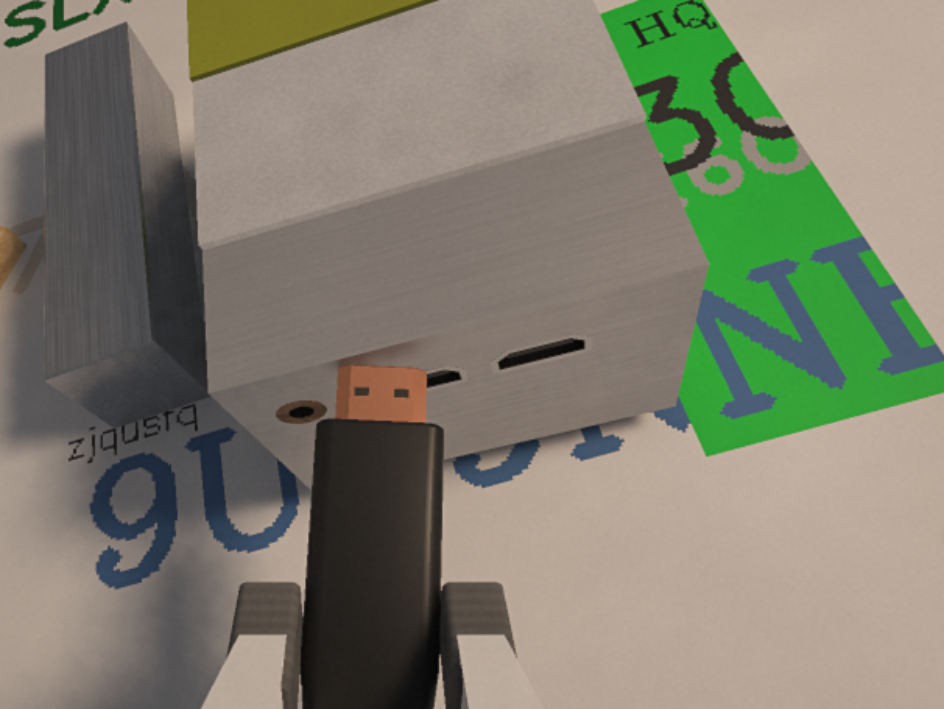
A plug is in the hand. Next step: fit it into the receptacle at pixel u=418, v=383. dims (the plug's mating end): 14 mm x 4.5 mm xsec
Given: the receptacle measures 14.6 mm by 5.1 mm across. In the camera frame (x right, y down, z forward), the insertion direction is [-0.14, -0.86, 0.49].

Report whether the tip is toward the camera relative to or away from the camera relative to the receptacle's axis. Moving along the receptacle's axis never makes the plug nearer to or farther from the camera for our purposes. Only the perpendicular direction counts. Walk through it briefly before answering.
Tip at (382, 369), receptacle at (418, 383)
Gap along the axis ≈ 1.9 mm
Pushed straight in, it lands at (380, 359)
Its miss has a component of 30.5 px toward the camera
Scale that way ≈ 2.85 px/mm
Offset = 30.5 / 2.85 = 10.7 mm
Final answer: toward
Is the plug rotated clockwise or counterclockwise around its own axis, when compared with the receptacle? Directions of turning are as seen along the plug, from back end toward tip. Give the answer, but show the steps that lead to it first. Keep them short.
Across its tip, its midline runs from (338, 367) to (426, 371)
Matched to the receptacle, that would run from (340, 370) to (426, 368)
So it's rolled about 14° clockwise
Final answer: clockwise
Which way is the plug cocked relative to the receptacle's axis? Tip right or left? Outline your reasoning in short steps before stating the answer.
Tip at (382, 369)
30 mm back along its center line: (373, 565)
If it were straight, that would be at (415, 556)
The difference has a component of 44.4 px left
At about 6.99 px/mm, that's 44.4 / 6.99 = 6.4 mm
Its back end leans asin(6.4 / 30) = 12° that way, so its tip points right
Final answer: right
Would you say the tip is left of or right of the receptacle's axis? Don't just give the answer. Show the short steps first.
Tip at (382, 369), receptacle at (418, 383)
Gap along the axis ≈ 1.9 mm
Pushed straight in, it lands at (380, 359)
Its miss has a component of 32.2 px left
Scale that way ≈ 6.05 px/mm
Offset = 32.2 / 6.05 = 5.3 mm
Final answer: left
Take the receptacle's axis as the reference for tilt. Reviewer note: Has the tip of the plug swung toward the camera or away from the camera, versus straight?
The tip has swung 13° toward the camera.
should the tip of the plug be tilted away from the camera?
yes
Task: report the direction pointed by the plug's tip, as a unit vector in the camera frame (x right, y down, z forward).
[0.05, -0.96, 0.27]
